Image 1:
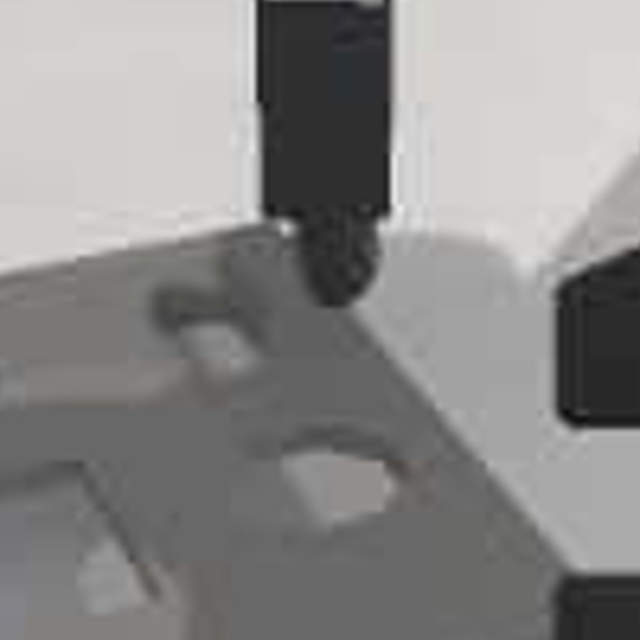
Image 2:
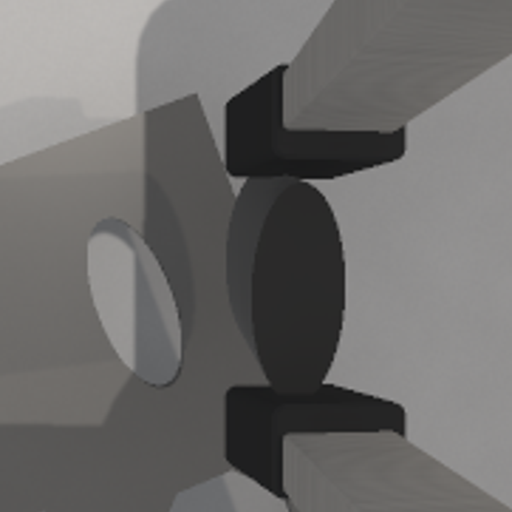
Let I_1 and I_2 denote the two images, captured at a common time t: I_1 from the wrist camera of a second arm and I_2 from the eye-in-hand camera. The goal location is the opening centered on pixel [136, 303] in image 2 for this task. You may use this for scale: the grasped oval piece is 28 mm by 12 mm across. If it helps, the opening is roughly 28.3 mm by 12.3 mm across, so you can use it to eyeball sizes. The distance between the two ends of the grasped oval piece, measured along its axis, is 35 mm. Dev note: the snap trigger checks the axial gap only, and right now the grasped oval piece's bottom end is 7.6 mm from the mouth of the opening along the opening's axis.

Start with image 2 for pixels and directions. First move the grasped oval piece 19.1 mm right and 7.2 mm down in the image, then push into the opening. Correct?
No. That move goes the wrong way. Tilt the grasped oval piece's back end 4° right and 5° up in the image, pivoting on its leading end. Roll it 21° counterclockwise, as seen from its back end. Move the grasped oval piece 19.1 mm left and 7.2 mm down in the image. Then guide it straight in.
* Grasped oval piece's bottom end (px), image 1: [337, 251]
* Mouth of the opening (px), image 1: [202, 328]
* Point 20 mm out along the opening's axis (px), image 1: [191, 197]
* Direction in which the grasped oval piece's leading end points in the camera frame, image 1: [0.04, 0.78, 0.63]
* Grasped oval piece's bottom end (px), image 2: [264, 258]
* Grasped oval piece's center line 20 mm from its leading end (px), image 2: [282, 276]
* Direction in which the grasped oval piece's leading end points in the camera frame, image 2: [-0.11, -0.14, 0.98]
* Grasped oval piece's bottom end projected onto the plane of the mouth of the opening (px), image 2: [255, 257]
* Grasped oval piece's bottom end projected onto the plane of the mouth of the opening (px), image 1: [339, 299]
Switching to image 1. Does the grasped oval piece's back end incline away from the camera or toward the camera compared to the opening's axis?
Toward
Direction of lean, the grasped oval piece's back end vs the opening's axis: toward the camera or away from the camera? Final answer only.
Toward
